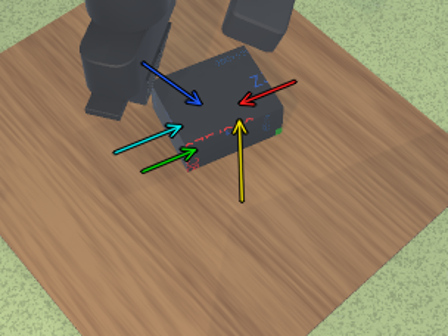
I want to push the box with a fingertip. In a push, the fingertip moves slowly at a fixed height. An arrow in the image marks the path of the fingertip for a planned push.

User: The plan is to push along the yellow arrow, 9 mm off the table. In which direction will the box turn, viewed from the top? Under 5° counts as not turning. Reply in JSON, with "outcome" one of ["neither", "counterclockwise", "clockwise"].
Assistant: {"outcome": "counterclockwise"}
